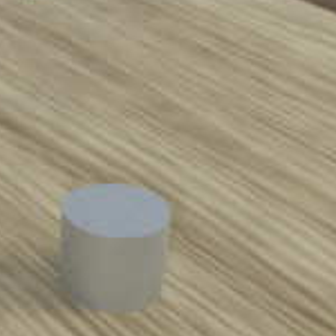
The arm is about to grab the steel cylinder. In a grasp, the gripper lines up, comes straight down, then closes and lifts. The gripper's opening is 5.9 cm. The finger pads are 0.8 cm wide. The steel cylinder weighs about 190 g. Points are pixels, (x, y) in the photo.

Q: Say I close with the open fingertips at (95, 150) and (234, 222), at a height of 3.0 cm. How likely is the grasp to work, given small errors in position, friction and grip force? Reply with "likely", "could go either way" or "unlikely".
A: unlikely
